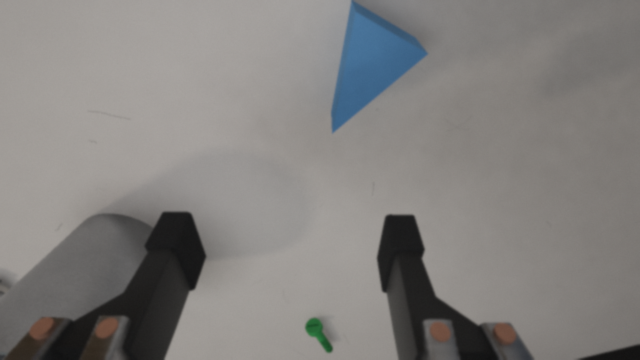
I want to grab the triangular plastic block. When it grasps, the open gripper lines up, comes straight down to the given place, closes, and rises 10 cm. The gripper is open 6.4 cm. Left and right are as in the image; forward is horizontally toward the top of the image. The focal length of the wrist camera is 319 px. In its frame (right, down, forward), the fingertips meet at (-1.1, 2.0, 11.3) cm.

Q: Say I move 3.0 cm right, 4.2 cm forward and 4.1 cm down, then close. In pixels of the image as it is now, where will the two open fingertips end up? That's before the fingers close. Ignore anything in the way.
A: (286, 74) and (458, 77)

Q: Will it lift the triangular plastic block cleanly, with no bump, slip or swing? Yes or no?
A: No

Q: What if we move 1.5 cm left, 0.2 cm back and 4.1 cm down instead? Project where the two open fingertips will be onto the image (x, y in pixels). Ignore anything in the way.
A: (195, 168) and (334, 170)

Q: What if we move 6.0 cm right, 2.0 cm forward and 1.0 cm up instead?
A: (381, 217) and (599, 220)

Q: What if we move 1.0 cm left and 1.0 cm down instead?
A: (181, 215) and (350, 218)
